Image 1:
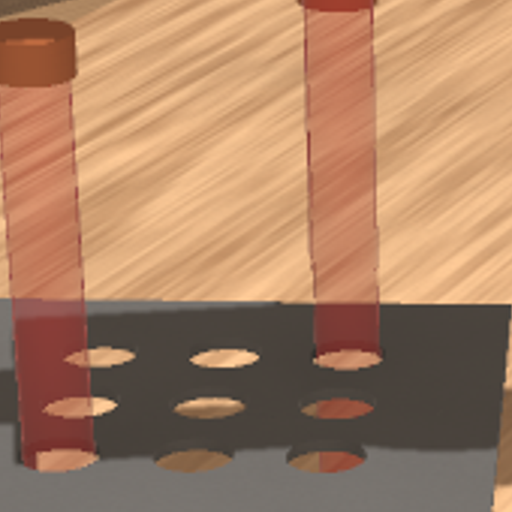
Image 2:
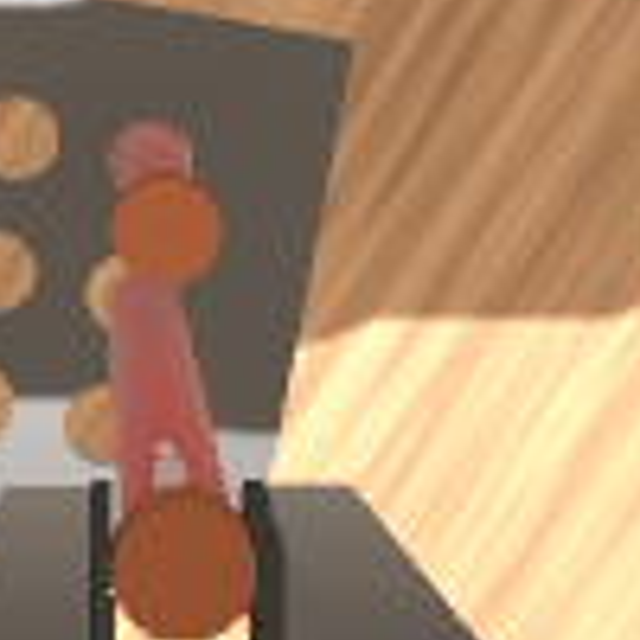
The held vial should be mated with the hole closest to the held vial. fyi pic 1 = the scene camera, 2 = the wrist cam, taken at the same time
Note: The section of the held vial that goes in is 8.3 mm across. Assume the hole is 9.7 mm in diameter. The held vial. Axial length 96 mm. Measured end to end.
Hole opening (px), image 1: (337, 403)
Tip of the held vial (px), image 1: (343, 271)
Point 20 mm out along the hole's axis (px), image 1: (333, 256)
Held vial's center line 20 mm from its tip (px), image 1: (340, 120)
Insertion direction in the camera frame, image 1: [-0.06, 0.91, 0.40]
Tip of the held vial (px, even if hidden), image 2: (143, 305)
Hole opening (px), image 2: (128, 295)
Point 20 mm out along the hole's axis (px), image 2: (131, 328)
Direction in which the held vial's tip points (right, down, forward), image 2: [0.00, -0.28, 0.96]
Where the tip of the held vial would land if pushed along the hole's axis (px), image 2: (140, 278)
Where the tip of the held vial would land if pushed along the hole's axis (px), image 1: (347, 396)
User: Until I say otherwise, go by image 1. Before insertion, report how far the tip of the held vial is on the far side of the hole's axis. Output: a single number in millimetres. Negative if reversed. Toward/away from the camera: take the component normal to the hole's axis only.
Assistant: 2.0
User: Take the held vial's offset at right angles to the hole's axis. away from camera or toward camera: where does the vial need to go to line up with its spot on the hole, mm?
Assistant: toward camera, 2.0 mm
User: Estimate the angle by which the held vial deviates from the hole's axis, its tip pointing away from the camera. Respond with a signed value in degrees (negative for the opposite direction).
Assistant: 0.3
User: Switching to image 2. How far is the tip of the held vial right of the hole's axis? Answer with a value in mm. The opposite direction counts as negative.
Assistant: 1.4
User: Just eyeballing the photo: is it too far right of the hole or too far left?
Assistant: It's too far right.
